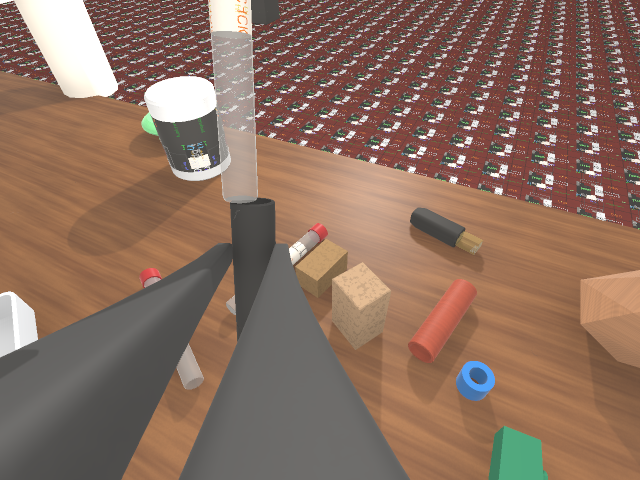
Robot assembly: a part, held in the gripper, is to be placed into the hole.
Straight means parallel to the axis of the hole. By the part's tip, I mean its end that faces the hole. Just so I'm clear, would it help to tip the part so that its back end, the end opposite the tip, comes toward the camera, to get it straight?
No
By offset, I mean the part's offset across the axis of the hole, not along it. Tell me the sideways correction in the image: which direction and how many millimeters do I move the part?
Right, 3.7 mm
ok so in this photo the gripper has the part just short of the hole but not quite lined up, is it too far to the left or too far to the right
too far to the left
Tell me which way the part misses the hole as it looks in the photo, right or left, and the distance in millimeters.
Left, 3.7 millimeters
